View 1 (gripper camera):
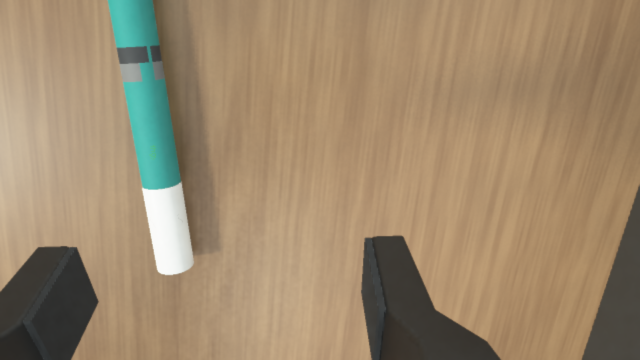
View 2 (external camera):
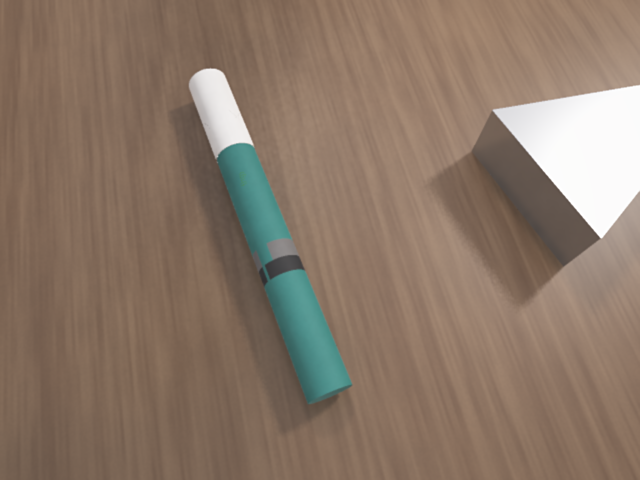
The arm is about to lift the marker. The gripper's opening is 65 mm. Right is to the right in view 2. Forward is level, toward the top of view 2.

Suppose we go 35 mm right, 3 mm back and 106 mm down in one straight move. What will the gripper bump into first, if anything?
The table
